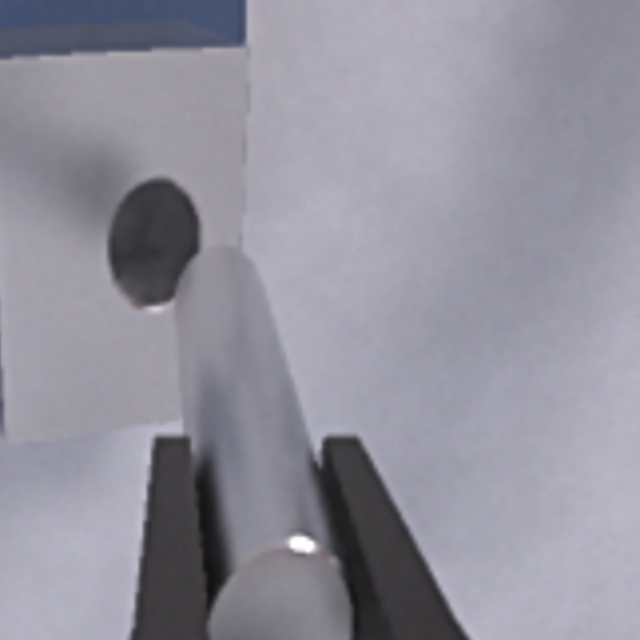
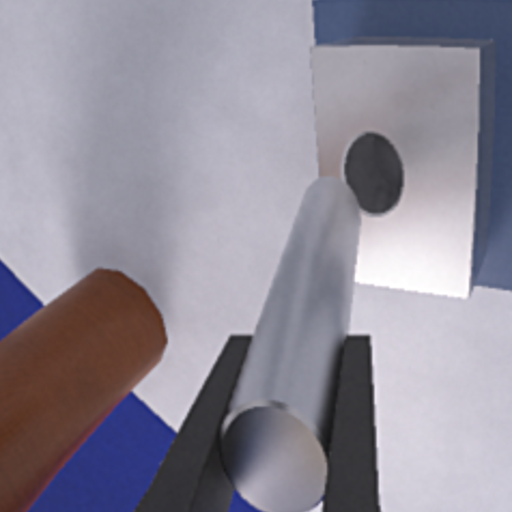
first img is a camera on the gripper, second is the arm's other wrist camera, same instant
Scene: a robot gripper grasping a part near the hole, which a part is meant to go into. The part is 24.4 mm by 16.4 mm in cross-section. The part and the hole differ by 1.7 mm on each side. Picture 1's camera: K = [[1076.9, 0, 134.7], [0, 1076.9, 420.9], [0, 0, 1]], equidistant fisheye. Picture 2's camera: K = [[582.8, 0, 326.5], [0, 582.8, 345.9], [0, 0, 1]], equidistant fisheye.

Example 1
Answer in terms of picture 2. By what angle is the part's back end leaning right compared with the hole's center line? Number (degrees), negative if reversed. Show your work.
Leading end at (330, 217)
50 mm back along its center line: (307, 317)
If it were straight, that would be at (237, 307)
The difference has a component of 67.0 px right
At about 4.6 px/mm, that's 67.0 / 4.6 = 14.6 mm
Its back end leans asin(14.6 / 50) = 17° that way, so its leading end points left
So: 17

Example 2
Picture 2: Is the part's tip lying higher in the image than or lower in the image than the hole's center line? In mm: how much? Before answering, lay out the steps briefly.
Leading end at (330, 217), hole at (372, 175)
Gap along the axis ≈ 36.6 mm
Pushed straight in, it lands at (373, 178)
Its miss has a component of 2.5 px down in the image
Scale that way ≈ 2.91 px/mm
Offset = 2.5 / 2.91 = 0.9 mm
So: 0.9 mm lower
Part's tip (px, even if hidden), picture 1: (220, 309)
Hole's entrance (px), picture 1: (157, 245)
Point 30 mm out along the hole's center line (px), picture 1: (208, 300)
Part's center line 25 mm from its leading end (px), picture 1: (231, 370)
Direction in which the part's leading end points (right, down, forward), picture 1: [0.00, -0.47, 0.88]
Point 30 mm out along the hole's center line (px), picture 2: (338, 206)
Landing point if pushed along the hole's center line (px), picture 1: (155, 242)

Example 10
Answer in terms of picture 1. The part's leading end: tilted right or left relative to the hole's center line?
Right

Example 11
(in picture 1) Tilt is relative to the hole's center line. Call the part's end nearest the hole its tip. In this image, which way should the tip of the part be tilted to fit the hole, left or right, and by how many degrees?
Left, 17 degrees
